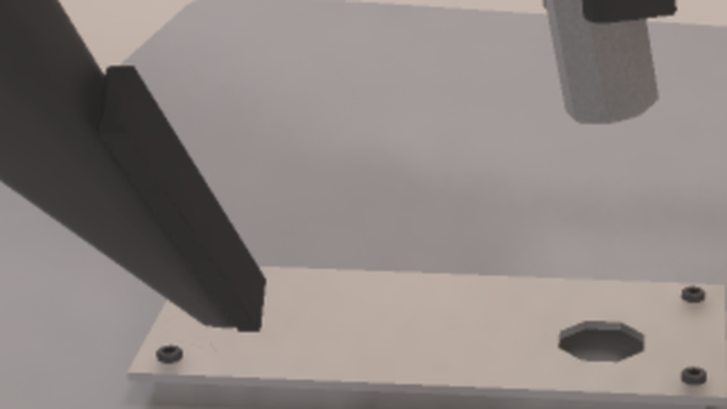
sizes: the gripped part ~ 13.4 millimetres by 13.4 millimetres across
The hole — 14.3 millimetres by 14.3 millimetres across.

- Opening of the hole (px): (601, 341)
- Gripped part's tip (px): (612, 108)
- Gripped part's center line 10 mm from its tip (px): (601, 46)
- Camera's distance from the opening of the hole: 30.0 cm
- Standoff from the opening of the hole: 41 mm
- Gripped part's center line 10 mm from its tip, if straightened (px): (614, 45)
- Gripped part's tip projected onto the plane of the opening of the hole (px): (605, 348)

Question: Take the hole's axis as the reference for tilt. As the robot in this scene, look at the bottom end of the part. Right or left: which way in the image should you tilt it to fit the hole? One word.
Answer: left

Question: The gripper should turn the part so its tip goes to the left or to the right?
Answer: So the tip goes to the left.

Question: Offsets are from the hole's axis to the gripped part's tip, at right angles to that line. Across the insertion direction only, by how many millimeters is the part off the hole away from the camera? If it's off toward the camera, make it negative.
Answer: -2 mm

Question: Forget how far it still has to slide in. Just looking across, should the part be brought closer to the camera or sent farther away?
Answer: farther away

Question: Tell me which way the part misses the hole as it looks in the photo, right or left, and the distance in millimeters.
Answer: Right, 1 millimeter
